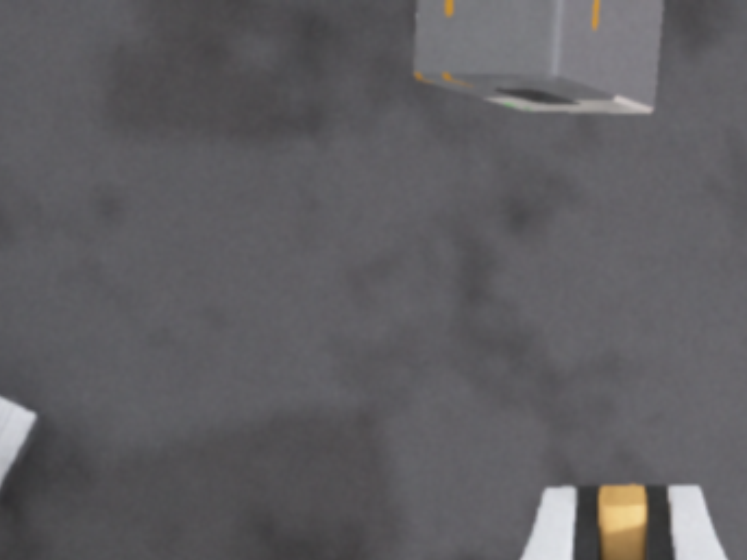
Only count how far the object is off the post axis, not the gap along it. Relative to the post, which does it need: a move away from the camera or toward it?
away
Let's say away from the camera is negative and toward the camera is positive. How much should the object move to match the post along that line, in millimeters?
-2.6 mm
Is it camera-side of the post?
Yes.
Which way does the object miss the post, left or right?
left
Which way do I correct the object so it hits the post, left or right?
right
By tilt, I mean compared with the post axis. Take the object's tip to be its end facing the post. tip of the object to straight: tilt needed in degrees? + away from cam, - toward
+6°
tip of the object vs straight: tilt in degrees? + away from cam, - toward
-6°
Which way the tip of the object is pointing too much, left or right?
It points too much to the left.
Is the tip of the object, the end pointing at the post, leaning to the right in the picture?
No
